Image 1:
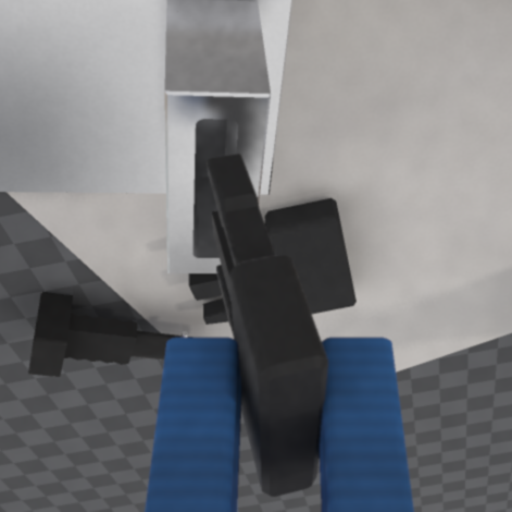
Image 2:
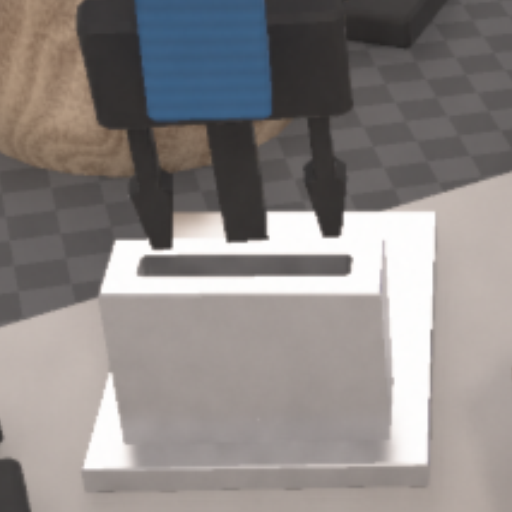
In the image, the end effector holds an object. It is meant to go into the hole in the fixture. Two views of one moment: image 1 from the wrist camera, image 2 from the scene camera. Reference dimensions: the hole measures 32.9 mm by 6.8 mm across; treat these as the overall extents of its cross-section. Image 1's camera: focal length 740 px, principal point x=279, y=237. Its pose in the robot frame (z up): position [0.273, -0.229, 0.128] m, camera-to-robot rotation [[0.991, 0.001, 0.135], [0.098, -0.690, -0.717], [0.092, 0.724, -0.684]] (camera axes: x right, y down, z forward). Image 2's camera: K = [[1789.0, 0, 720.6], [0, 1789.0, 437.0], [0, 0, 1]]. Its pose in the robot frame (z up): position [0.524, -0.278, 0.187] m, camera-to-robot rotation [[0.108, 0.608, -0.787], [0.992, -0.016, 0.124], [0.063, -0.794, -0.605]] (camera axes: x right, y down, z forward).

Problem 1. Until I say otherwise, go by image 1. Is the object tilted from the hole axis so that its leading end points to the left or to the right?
left
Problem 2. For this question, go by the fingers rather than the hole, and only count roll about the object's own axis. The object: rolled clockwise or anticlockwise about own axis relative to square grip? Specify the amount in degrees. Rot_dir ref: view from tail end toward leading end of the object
0°
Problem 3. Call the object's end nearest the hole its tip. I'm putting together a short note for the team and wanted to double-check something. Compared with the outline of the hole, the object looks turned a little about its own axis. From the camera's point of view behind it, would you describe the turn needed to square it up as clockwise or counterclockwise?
Clockwise
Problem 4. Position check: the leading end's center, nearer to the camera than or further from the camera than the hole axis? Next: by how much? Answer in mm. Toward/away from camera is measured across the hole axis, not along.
1.0 mm nearer
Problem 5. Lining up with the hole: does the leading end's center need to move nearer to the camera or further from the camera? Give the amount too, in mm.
1.0 mm further
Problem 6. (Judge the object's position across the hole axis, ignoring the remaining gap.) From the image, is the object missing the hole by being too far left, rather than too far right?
No
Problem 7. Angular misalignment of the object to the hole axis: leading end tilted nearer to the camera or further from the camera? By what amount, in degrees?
1° nearer
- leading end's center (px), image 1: x=228, y=219
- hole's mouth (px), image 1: x=213, y=195
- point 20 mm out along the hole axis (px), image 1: x=217, y=283
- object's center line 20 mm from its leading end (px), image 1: x=256, y=314
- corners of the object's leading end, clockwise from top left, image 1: x=206, y=159, x=241, y=153, x=246, y=270, x=217, y=276
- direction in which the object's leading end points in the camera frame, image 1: [-0.25, -0.72, 0.64]
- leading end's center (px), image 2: x=247, y=232
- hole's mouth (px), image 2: x=245, y=265
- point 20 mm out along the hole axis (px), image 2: x=232, y=151
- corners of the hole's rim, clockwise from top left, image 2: x=140, y=254, x=353, y=253, x=351, y=276, x=134, y=277
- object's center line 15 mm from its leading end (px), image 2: x=234, y=154
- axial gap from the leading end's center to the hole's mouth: 7.3 mm
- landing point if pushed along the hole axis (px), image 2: x=252, y=272
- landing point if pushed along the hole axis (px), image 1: x=226, y=190
